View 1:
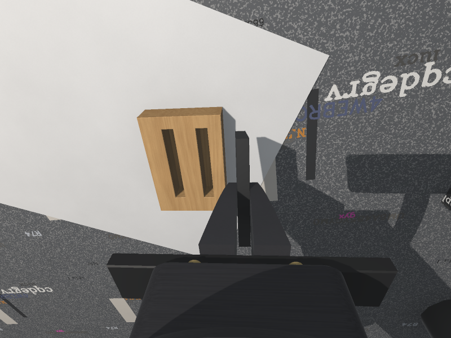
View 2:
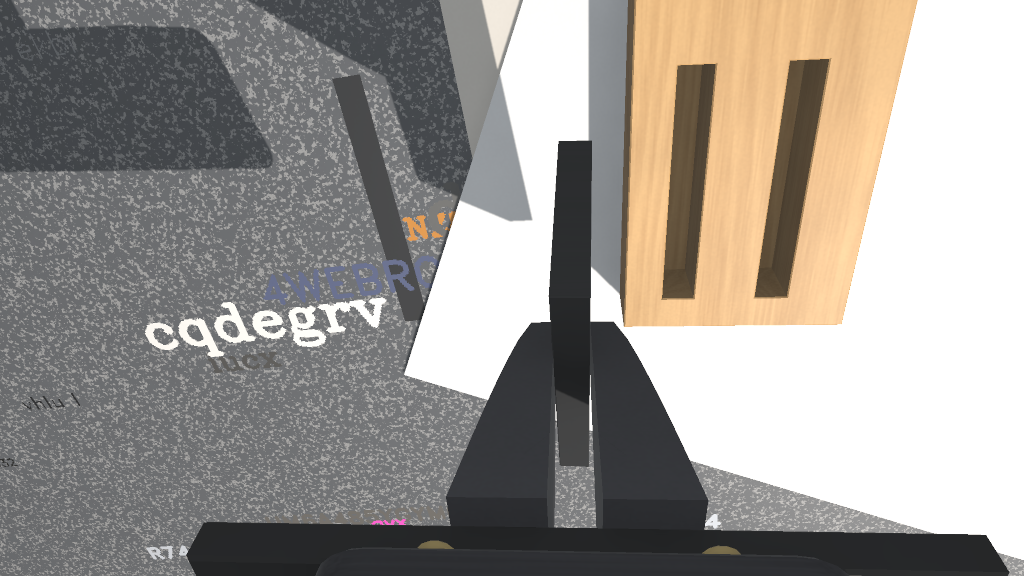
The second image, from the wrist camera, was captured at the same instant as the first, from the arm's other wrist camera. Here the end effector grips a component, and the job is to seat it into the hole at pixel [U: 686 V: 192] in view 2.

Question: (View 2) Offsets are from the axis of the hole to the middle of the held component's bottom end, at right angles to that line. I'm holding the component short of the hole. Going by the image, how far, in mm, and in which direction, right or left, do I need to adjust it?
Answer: 27.2 mm, right
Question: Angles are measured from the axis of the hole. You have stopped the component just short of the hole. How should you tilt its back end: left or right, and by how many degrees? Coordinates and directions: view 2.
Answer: Right, 6°
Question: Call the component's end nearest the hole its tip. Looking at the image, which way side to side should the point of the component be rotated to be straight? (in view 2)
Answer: Left
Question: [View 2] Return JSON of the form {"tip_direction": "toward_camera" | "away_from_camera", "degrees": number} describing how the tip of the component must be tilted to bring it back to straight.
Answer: {"tip_direction": "away_from_camera", "degrees": 18}
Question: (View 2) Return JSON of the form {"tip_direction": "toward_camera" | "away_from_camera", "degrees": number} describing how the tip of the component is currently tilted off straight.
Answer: {"tip_direction": "toward_camera", "degrees": 18}
